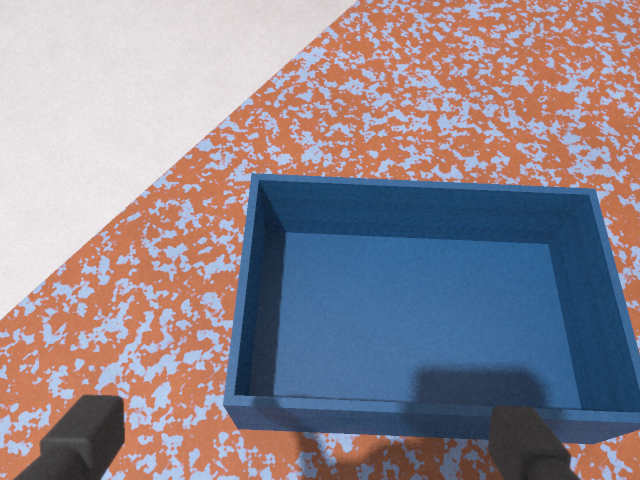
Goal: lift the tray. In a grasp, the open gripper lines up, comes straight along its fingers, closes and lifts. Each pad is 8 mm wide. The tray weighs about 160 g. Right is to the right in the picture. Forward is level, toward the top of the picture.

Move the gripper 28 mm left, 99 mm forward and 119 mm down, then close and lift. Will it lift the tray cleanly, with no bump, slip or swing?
Yes
